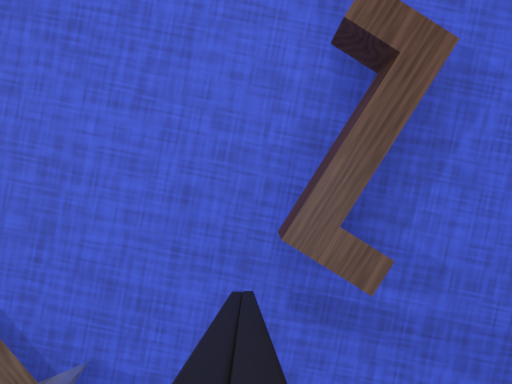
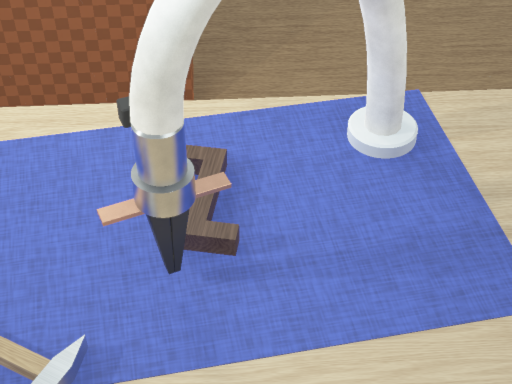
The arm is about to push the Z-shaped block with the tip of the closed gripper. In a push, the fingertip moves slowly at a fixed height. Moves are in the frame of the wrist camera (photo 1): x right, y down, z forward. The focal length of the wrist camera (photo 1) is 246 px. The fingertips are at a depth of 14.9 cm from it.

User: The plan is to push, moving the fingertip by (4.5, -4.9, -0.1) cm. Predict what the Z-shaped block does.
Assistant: It slides along with almost no turn.
